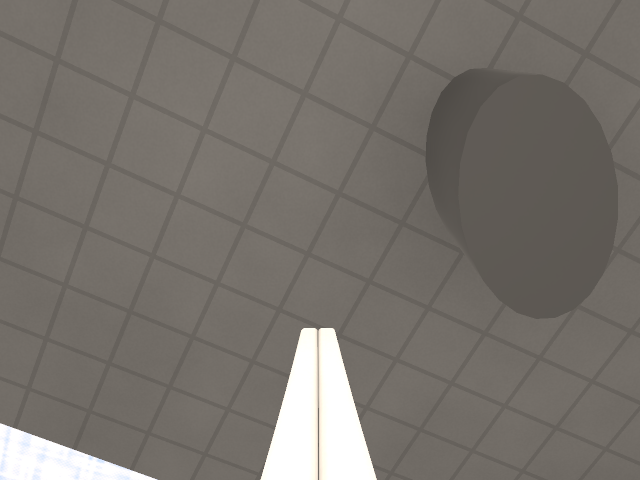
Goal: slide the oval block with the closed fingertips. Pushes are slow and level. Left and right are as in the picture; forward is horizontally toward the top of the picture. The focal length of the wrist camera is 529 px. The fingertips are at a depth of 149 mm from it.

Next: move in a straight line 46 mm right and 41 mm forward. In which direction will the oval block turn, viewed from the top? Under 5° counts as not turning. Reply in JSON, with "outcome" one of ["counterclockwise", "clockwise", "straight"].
{"outcome": "straight"}

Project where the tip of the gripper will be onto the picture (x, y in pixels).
[495, 203]

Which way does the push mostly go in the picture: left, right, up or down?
right

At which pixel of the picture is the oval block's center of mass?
[510, 186]

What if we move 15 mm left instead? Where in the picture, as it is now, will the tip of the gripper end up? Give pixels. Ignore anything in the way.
[266, 341]
